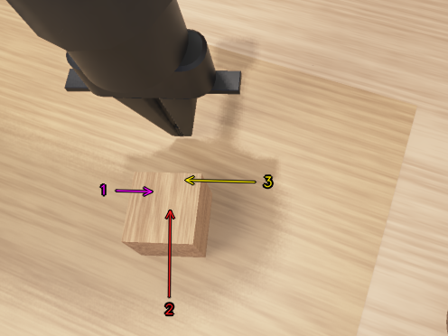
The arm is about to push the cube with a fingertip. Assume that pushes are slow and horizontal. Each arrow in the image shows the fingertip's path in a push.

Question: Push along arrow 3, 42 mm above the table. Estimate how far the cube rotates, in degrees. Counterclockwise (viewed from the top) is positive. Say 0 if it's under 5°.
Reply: 25

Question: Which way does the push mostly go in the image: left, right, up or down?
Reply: left

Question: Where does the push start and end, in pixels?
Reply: From [254, 182] to [186, 180]
